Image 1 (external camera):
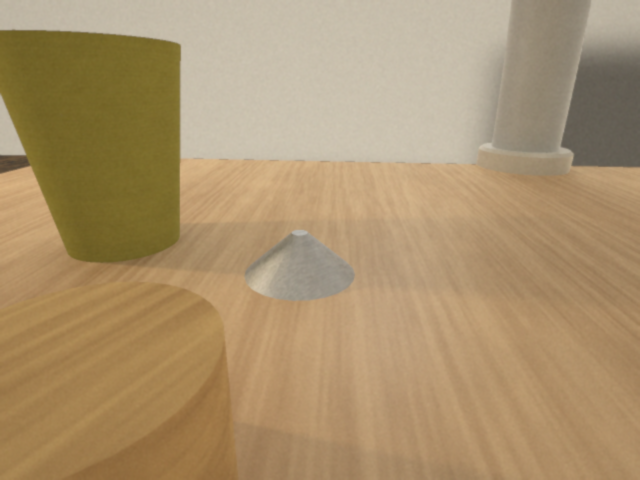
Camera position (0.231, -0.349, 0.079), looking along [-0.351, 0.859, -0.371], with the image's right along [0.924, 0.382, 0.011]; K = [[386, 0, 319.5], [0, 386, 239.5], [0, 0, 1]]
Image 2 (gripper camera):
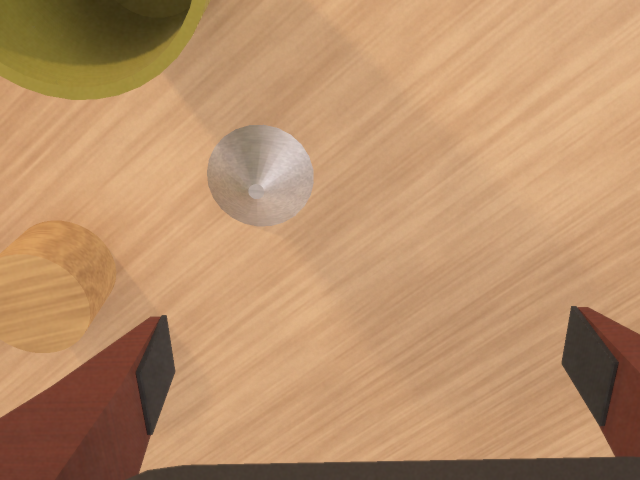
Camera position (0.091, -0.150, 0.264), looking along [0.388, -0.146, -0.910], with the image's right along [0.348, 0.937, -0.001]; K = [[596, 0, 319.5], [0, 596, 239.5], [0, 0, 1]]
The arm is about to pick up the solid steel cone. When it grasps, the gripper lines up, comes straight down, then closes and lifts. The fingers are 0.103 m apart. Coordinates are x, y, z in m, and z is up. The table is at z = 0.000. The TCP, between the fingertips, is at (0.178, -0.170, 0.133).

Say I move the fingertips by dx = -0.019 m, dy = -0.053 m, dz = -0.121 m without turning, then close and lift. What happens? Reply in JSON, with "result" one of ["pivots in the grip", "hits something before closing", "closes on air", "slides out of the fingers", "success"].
{"result": "slides out of the fingers"}

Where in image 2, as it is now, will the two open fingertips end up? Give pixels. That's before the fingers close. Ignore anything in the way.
(107, 190) and (337, 184)

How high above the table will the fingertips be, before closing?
0.012 m

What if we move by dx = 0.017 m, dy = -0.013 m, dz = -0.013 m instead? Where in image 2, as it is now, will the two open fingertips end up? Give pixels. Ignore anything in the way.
(168, 375) and (515, 368)

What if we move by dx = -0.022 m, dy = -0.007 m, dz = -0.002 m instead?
(108, 280) and (516, 271)

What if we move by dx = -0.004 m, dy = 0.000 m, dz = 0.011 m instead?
(154, 356) and (579, 347)

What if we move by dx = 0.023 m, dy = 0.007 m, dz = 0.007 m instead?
(228, 419) and (619, 411)
